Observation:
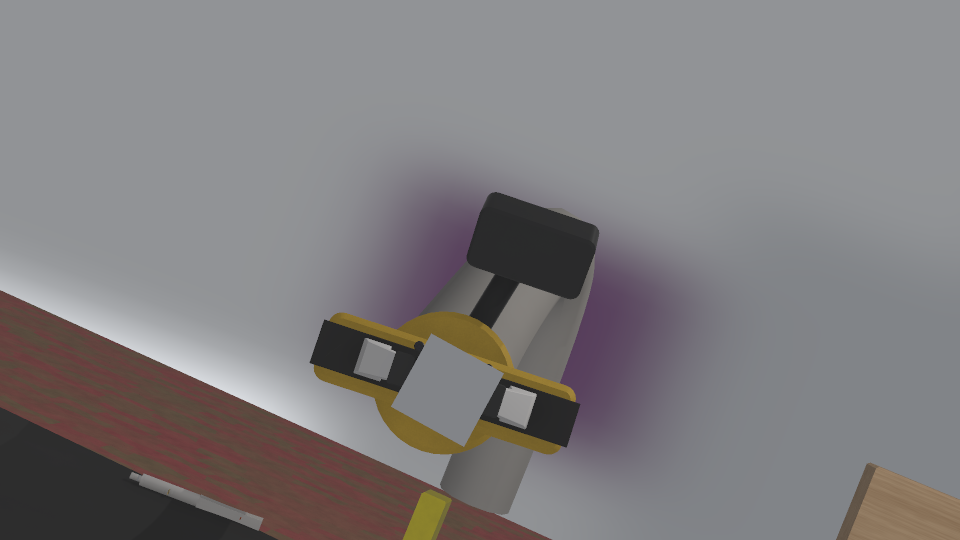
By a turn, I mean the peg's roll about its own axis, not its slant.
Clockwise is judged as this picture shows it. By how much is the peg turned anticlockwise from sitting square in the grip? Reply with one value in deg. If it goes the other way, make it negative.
-11
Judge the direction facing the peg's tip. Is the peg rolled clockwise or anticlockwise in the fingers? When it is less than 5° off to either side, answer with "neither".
Clockwise
